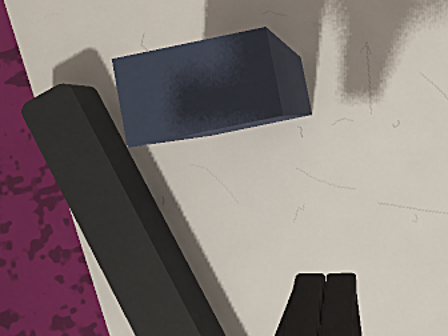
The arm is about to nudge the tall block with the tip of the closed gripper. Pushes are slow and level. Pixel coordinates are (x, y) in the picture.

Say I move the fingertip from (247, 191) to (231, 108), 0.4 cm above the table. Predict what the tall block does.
It slides, and turns clockwise by about 30° (seen from above).
